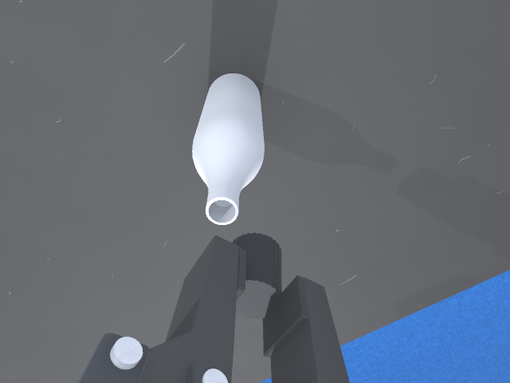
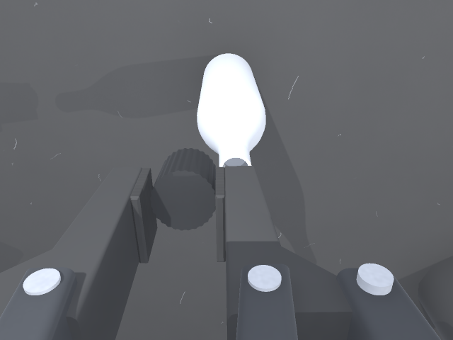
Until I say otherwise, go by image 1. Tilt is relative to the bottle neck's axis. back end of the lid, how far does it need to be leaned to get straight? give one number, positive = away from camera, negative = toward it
-6.6°
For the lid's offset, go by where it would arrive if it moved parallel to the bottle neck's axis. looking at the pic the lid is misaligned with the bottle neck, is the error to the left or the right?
to the right
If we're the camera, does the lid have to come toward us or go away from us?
toward us
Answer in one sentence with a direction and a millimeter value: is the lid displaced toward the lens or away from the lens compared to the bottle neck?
It is displaced 9.0 mm away from the lens.
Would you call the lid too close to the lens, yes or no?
No
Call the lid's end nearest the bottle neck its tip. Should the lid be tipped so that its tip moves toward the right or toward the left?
Its tip should move toward the left.
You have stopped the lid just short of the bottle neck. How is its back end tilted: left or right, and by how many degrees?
Left, 3.6°
